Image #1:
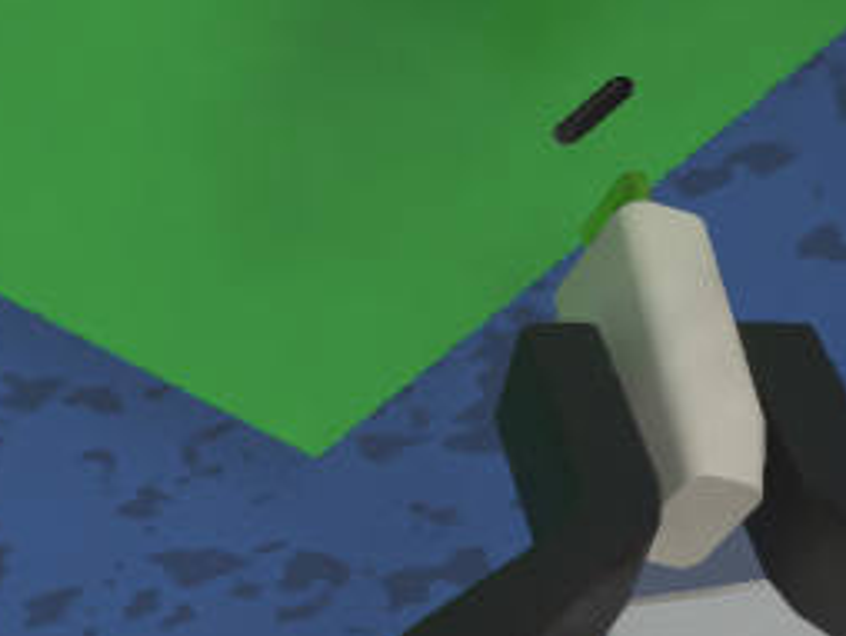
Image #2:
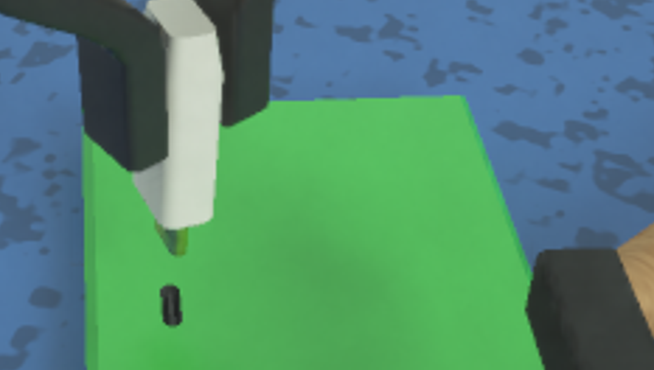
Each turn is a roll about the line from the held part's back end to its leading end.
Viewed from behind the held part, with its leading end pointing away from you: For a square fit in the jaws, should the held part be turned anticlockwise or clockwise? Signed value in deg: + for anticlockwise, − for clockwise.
15
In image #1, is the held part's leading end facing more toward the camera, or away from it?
Away
